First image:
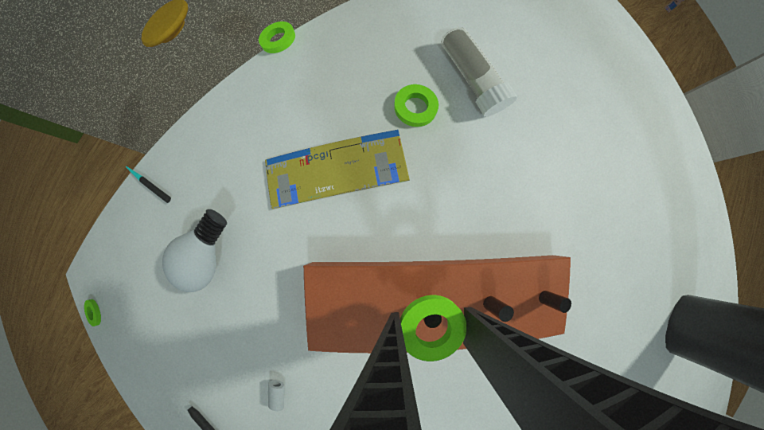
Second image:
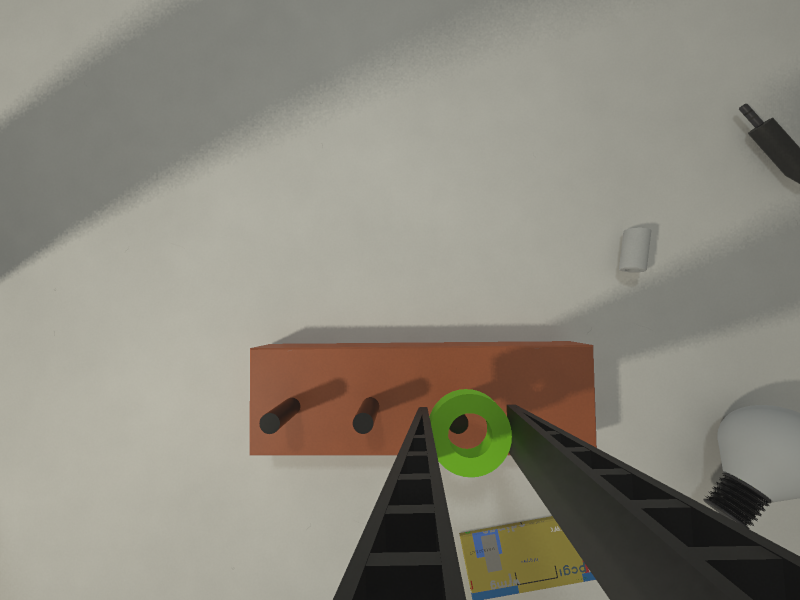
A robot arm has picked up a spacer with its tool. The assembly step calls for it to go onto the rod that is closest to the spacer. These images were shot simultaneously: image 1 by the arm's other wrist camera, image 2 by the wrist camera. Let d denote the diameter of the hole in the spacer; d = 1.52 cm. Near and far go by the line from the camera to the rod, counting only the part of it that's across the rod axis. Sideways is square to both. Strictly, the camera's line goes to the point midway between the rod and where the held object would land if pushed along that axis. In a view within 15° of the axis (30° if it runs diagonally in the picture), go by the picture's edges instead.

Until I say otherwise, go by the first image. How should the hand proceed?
It's lined up and straight, so slide it straight on.
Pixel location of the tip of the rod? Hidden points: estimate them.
(433, 319)
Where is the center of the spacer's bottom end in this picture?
(431, 325)
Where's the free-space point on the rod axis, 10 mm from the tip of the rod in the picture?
(437, 326)
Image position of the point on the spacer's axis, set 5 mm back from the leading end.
(432, 329)
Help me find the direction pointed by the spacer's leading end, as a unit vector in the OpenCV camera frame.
[0.03, 0.04, 1.00]
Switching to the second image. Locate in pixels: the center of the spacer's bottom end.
(466, 427)
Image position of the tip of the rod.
(458, 423)
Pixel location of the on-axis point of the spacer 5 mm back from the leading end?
(469, 433)
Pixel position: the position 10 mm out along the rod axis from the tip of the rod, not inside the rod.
(462, 432)
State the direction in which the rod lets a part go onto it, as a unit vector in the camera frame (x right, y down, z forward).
[0.03, 0.04, 1.00]
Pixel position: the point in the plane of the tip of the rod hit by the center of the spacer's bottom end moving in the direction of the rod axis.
(463, 421)
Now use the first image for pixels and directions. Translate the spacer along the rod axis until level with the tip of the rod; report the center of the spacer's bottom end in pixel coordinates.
(428, 321)
